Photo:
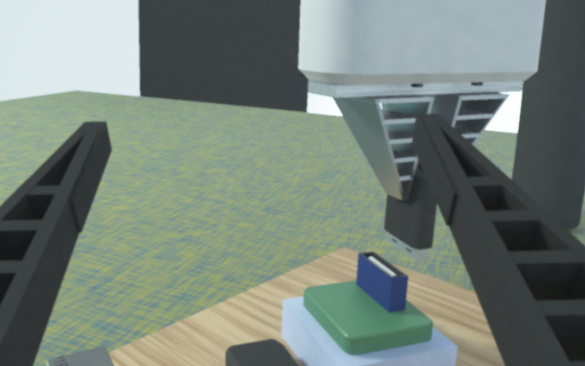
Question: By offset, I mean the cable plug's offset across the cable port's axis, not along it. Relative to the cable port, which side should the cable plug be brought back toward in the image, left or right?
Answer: Left
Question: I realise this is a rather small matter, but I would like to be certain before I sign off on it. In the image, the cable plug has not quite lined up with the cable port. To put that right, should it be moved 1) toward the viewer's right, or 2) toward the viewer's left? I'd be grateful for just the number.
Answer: 2
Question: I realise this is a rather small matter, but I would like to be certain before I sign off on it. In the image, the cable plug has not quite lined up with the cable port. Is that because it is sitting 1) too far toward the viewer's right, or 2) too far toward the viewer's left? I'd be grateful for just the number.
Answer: 1
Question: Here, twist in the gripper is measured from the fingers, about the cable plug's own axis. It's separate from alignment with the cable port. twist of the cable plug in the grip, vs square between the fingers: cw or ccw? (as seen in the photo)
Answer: cw
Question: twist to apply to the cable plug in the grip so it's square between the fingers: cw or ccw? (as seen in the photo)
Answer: ccw
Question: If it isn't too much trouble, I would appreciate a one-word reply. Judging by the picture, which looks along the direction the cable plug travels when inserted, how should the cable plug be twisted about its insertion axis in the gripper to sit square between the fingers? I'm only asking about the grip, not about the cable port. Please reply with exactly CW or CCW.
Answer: CCW
